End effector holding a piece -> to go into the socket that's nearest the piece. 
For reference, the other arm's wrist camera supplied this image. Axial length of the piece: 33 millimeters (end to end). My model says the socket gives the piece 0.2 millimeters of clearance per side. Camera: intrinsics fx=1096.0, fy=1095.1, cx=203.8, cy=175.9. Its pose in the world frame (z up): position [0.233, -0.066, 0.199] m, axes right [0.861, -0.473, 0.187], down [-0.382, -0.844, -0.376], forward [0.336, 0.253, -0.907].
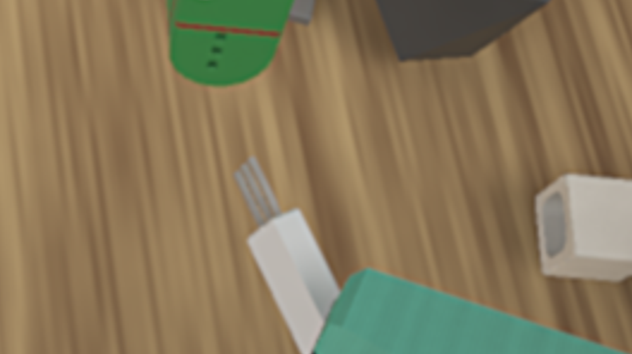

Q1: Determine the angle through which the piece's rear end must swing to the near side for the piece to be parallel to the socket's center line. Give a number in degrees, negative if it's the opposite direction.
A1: 25
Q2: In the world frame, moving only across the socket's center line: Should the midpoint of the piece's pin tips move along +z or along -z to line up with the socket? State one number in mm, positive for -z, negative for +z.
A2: -3.7
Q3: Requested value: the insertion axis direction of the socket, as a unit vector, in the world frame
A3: [0.46, 0.86, -0.23]
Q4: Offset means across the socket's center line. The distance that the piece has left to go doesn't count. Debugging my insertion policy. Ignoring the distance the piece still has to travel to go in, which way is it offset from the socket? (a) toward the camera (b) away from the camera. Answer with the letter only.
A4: b
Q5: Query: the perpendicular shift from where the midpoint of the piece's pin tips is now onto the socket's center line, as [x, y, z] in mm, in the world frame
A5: [-2.3, 2.2, 3.7]
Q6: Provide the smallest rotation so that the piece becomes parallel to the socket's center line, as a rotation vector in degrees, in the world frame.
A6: [-19, 3, -26]
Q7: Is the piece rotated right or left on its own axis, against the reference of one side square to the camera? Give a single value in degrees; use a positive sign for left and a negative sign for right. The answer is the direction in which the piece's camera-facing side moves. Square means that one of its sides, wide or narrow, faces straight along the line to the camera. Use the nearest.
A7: -26
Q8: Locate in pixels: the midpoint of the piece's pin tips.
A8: (242, 165)
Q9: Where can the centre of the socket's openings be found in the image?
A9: (216, 51)
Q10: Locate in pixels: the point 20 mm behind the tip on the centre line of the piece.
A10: (318, 319)
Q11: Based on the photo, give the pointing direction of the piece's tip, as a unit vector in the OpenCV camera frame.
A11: [-0.43, -0.89, 0.18]
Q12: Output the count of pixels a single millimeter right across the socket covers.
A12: 8.2
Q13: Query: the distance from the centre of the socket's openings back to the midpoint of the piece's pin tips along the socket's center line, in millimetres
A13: 14.4 mm
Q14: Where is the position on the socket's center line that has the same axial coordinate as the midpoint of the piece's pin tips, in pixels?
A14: (223, 144)
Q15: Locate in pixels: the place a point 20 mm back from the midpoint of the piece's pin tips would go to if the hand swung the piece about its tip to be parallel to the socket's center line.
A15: (256, 315)
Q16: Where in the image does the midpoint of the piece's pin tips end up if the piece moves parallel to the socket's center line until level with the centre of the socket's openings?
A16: (234, 73)
